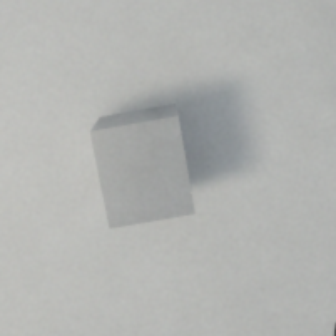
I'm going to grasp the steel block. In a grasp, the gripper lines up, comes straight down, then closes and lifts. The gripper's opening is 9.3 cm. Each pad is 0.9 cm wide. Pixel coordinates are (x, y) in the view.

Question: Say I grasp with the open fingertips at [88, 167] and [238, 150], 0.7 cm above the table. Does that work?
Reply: Yes.
